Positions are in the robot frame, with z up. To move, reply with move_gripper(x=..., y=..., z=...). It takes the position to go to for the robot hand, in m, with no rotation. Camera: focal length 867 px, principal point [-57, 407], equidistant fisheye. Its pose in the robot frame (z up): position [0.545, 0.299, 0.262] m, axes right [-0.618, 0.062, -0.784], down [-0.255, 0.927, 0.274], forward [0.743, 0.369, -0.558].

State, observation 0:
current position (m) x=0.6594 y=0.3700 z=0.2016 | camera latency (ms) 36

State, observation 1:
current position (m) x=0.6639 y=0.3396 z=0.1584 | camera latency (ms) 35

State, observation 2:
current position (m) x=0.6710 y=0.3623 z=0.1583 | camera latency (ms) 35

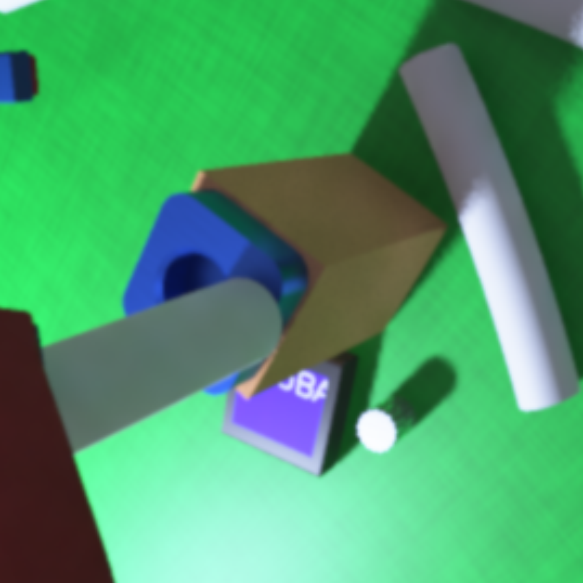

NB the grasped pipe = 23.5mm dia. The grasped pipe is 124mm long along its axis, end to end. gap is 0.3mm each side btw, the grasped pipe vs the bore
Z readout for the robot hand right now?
0.1583 m

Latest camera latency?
35 ms

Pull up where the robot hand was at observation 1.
x=0.6639 y=0.3396 z=0.1584
